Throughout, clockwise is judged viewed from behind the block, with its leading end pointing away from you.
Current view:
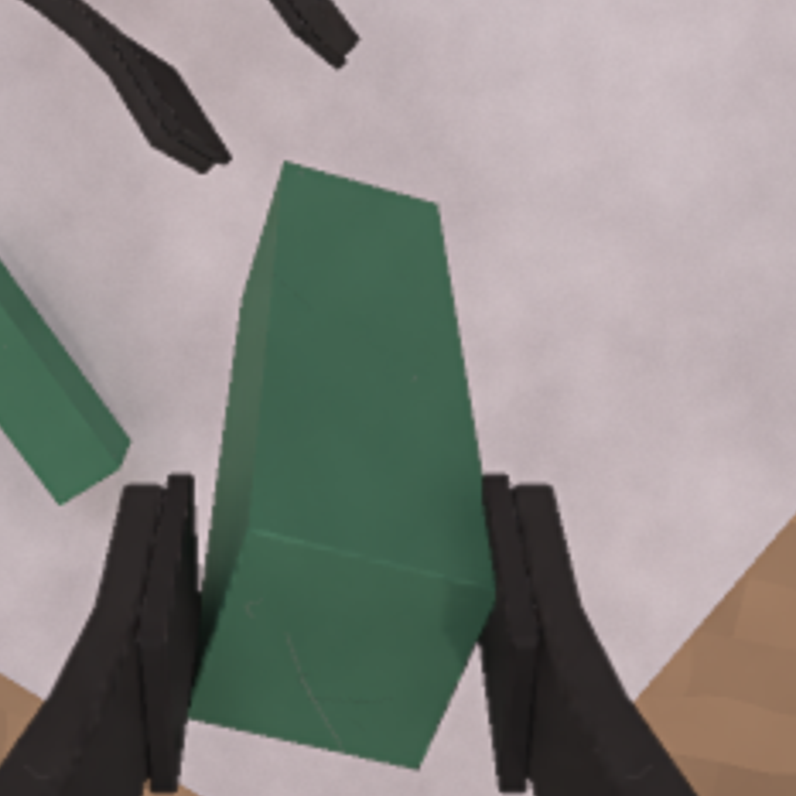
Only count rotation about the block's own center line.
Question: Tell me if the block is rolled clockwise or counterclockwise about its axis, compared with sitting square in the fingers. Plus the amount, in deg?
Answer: clockwise, 17 deg

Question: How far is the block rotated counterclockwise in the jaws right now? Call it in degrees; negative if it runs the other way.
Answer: -17
